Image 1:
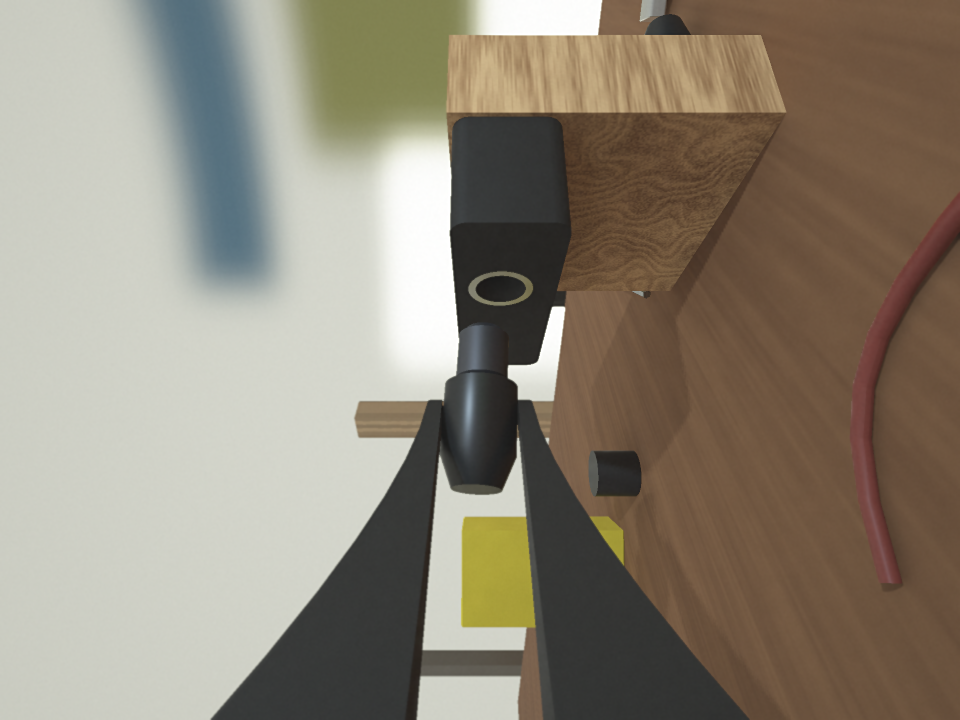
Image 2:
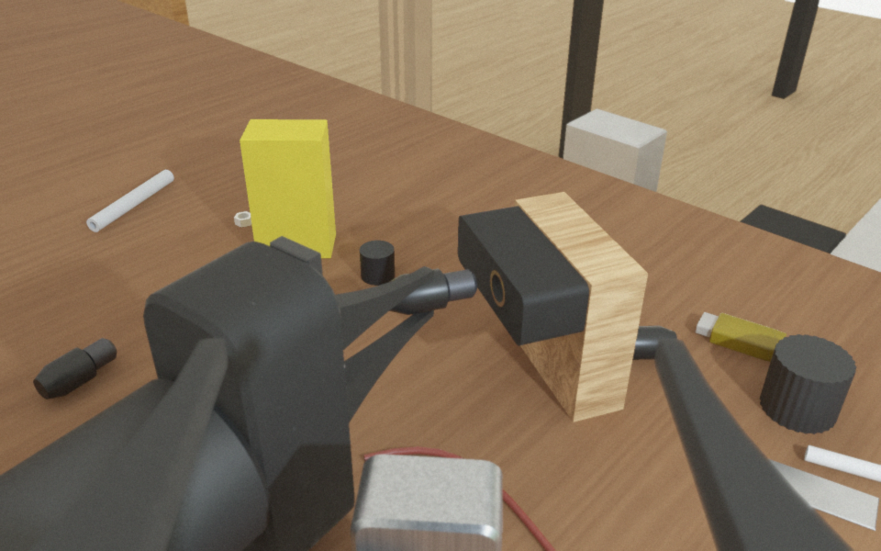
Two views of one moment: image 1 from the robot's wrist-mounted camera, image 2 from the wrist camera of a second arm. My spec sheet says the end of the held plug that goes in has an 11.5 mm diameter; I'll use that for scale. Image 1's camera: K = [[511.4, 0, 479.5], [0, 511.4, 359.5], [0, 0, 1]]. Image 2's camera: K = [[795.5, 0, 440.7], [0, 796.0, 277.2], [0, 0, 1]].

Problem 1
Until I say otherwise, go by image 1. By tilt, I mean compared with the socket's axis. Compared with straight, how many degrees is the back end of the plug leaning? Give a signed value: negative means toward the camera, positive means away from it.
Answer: -2°
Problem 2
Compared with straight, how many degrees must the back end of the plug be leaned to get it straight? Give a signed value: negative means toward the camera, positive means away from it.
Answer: +2°
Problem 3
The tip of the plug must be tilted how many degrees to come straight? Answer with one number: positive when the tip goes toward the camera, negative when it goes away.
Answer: +2°
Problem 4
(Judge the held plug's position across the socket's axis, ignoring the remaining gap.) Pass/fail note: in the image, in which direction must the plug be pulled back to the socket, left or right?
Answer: Right
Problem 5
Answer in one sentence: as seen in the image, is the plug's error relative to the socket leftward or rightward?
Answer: Its error is leftward.
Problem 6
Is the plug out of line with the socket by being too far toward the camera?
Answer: No
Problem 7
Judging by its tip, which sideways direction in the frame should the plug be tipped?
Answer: Left
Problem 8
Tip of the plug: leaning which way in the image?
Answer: Right
